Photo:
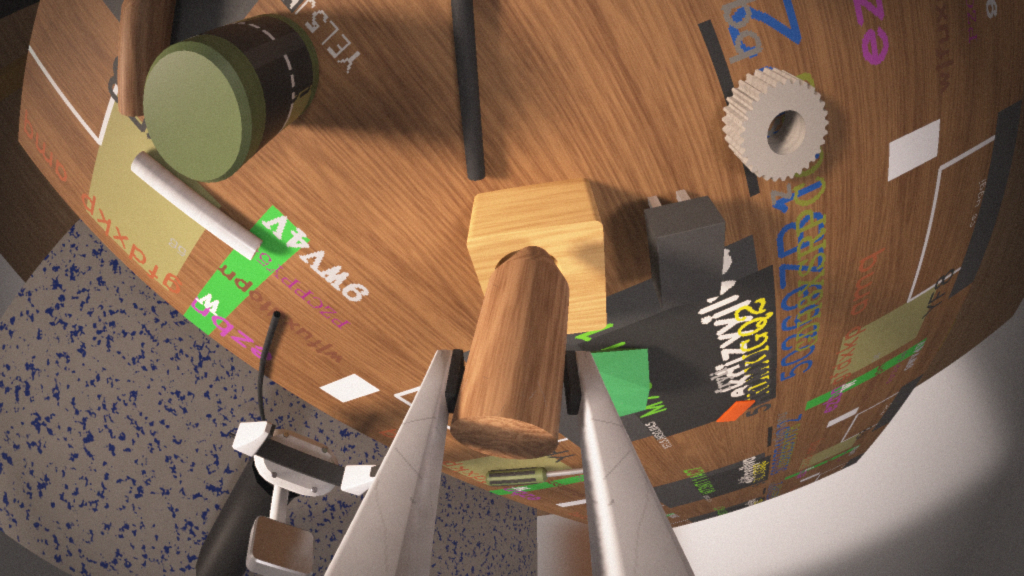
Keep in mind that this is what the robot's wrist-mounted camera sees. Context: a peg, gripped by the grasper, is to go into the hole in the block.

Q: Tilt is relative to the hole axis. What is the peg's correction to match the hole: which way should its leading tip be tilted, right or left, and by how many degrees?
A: Left, 8 degrees
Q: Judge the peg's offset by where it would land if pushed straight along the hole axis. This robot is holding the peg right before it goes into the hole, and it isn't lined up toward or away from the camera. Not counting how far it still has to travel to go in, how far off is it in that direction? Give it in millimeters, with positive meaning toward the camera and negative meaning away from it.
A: +16.2 mm
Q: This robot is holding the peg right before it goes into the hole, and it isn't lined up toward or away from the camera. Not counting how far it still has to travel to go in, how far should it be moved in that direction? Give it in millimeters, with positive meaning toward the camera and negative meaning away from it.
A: -16.2 mm
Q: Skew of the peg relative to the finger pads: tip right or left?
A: right
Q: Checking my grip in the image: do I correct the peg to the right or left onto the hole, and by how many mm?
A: Left, 2.0 mm
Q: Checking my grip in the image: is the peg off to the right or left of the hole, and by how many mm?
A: Right, 2.0 mm
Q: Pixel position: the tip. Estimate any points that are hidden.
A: (533, 258)
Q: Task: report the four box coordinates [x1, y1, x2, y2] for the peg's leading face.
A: [517, 245, 550, 271]
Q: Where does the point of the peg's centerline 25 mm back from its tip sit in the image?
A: (523, 322)
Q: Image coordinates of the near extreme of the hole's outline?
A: (527, 248)
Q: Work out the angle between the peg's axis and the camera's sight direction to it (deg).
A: 41
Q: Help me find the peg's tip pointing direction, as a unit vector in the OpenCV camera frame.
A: [0.15, -0.70, 0.70]
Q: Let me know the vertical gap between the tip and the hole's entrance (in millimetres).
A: 10.2
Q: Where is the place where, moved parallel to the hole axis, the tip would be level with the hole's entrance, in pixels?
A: (532, 238)
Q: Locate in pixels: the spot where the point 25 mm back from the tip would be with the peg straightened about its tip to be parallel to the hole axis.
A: (536, 323)
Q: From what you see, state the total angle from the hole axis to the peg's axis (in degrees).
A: 8
